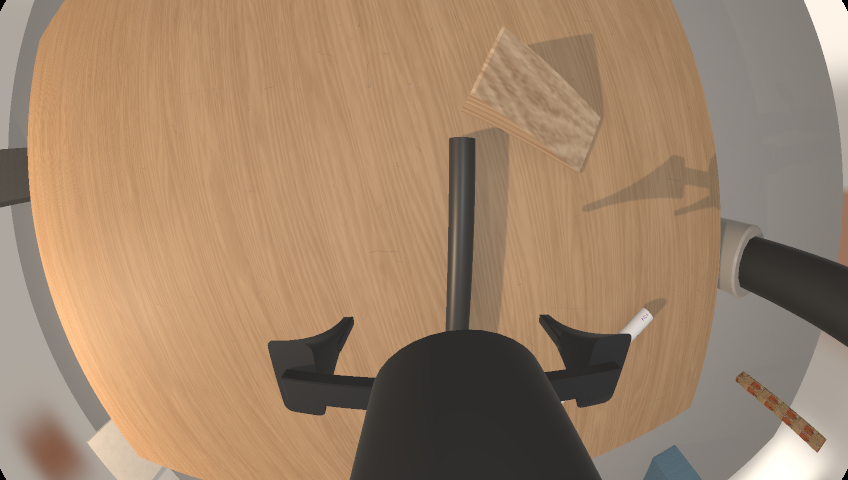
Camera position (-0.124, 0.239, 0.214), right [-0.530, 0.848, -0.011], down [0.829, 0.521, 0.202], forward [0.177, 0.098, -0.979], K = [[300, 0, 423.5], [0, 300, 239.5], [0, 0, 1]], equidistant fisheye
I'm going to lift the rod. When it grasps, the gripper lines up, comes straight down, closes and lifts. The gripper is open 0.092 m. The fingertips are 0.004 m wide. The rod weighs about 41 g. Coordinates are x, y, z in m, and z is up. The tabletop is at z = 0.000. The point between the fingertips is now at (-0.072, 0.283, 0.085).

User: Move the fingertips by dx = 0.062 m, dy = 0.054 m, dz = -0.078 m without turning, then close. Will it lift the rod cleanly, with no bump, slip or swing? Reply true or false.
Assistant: true
